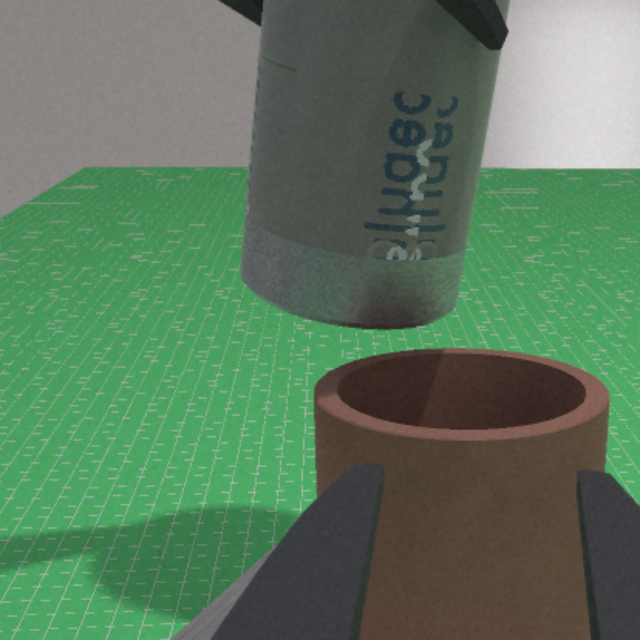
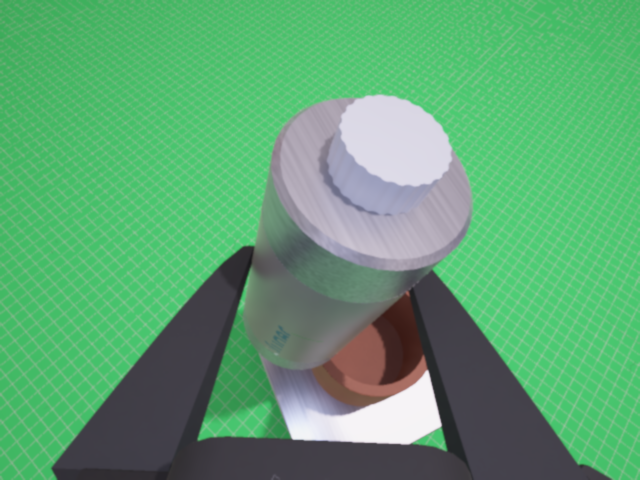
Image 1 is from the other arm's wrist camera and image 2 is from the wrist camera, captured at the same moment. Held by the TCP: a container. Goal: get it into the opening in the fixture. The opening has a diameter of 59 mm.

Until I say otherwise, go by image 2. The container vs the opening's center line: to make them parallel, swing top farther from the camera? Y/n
no

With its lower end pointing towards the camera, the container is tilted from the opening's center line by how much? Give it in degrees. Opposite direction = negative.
5

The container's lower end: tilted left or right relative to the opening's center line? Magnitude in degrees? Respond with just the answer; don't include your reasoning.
left, 9 degrees

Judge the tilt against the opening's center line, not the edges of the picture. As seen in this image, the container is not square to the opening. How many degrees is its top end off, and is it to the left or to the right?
9 degrees, to the right

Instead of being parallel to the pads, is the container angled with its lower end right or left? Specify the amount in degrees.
left, 13 degrees

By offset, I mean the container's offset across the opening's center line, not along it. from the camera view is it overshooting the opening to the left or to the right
to the left

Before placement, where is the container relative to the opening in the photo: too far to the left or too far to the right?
It's too far to the left.
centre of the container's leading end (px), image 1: (349, 291)
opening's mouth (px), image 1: (461, 387)
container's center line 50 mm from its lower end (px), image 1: (375, 93)
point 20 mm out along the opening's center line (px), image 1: (463, 304)
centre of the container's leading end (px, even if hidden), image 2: (297, 315)
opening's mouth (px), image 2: (374, 329)
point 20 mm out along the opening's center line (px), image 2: (380, 319)
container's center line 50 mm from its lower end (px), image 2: (318, 277)
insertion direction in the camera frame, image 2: [-0.05, 0.45, 0.89]
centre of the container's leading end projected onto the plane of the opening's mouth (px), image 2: (297, 323)
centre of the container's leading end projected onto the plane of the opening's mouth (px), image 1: (350, 349)

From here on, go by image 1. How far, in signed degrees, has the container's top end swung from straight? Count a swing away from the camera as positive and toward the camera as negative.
-6°

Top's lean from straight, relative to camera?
6° toward the camera.

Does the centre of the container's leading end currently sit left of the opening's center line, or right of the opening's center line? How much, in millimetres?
left, 27.7 mm

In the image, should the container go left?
No
